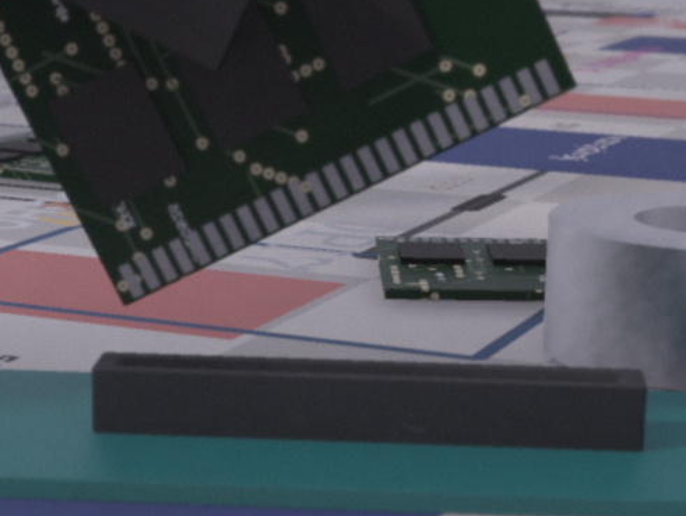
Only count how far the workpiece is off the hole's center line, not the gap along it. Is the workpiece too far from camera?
No
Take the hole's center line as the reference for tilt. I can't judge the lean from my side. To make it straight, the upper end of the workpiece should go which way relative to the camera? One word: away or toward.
toward
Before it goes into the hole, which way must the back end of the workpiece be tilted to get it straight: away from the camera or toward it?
The back end must be tilted 3° toward the camera.
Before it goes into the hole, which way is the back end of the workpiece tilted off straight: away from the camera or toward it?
The back end is tilted 3° away from the camera.
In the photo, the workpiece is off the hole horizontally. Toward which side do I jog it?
The right side
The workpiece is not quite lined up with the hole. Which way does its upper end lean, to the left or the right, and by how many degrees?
To the left, 27°
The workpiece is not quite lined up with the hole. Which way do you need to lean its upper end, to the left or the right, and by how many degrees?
To the right, 27°
